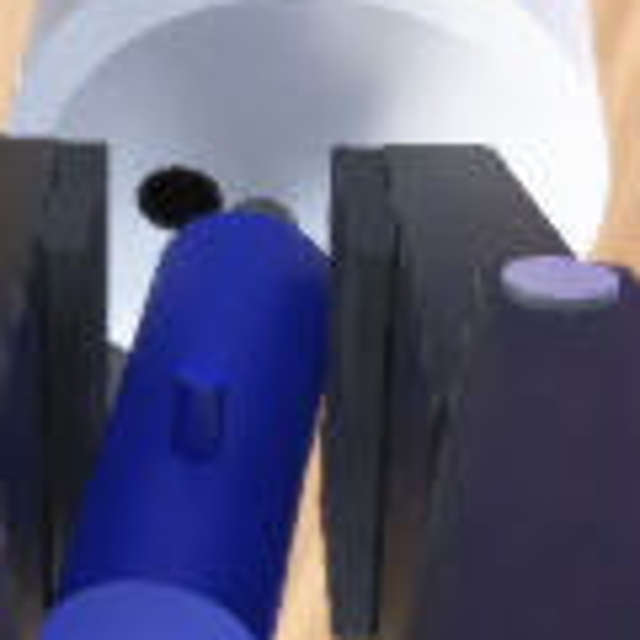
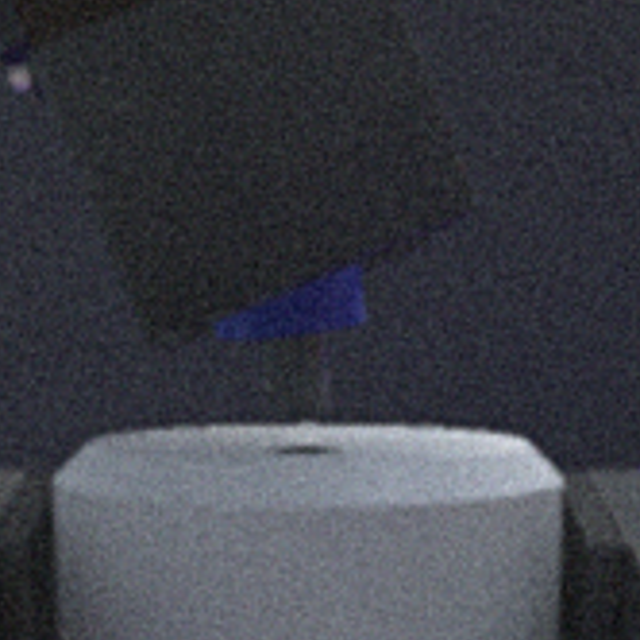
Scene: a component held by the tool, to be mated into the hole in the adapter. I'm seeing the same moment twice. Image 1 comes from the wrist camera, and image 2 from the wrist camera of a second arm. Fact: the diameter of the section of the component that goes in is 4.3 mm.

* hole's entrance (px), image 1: (179, 200)
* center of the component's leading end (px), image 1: (262, 226)
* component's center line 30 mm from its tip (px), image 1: (167, 605)
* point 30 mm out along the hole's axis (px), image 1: (132, 619)
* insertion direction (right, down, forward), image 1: [0.05, -0.62, 0.78]
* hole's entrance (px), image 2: (305, 450)
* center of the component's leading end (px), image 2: (299, 413)
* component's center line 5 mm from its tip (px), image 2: (291, 339)
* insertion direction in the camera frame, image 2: [0.00, 1.00, 0.09]
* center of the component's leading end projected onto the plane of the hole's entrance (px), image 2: (299, 443)
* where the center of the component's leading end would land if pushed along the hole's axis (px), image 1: (263, 202)
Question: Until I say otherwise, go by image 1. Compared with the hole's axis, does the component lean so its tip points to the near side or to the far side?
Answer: far side
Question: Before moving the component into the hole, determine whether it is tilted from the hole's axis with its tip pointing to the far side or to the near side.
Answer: far side
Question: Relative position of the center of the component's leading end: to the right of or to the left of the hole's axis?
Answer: right
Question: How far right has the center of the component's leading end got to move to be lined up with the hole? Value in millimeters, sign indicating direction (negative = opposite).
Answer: -4.8
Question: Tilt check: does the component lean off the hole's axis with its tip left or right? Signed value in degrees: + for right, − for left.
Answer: +6.2
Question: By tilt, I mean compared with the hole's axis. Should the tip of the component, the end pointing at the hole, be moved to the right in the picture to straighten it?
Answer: No
